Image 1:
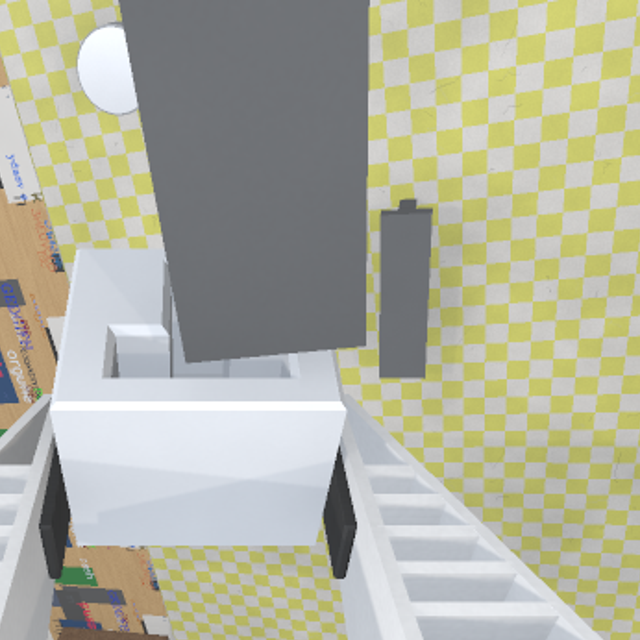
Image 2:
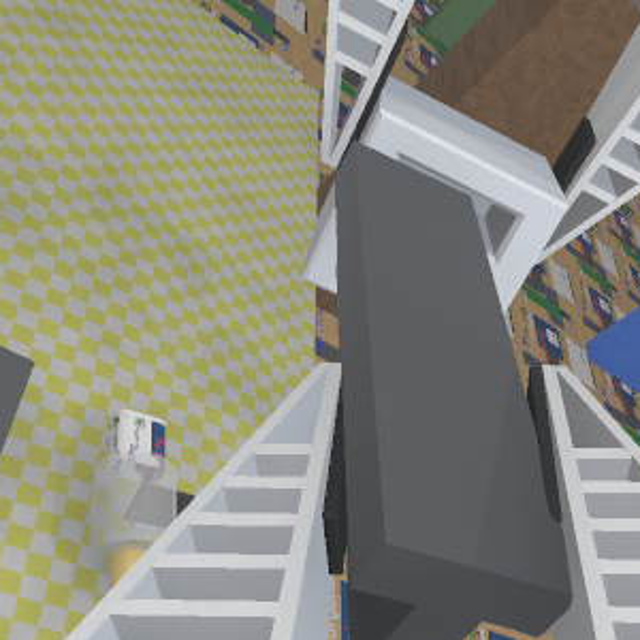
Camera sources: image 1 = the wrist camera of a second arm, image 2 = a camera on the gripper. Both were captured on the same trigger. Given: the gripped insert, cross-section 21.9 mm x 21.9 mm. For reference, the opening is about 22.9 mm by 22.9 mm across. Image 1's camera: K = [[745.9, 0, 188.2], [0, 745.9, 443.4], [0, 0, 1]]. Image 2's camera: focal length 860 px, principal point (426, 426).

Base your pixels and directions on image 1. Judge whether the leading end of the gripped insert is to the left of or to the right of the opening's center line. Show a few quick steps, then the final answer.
Leading end at (270, 307), opening at (200, 314)
Gap along the axis ≈ 2.1 mm
Pushed straight in, it lands at (269, 319)
Its miss has a component of 69.6 px right
Scale that way ≈ 7.39 px/mm
Offset = 69.6 / 7.39 = 9.4 mm
Final answer: Right
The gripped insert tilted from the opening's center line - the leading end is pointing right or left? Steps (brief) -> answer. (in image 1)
Leading end at (270, 307)
30 mm back along its center line: (249, 65)
If it were straight, that would be at (295, 75)
The difference has a component of 45.3 px left
At about 9.61 px/mm, that's 45.3 / 9.61 = 4.7 mm
Its rear end leans asin(4.7 / 30) = 9° that way, so its leading end points right
Final answer: Right
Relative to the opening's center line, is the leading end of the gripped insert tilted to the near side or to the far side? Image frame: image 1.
Near side
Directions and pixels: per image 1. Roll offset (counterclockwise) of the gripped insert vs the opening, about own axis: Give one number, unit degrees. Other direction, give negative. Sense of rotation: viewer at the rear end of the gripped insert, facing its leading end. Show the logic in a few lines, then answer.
Across its leading end, its midline runs from (189, 315) to (354, 298)
Matched to the opening, that would run from (189, 317) to (354, 296)
So it's rolled about 2° clockwise
Final answer: -2
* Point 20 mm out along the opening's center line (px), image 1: (202, 178)
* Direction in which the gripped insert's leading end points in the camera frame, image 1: [0.15, 0.74, 0.66]
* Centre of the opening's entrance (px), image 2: (429, 246)
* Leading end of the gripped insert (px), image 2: (383, 222)
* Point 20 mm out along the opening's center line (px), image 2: (432, 292)
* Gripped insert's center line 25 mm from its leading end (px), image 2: (393, 307)
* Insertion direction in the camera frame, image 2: [-0.02, -0.54, 0.84]
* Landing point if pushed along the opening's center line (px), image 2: (383, 218)
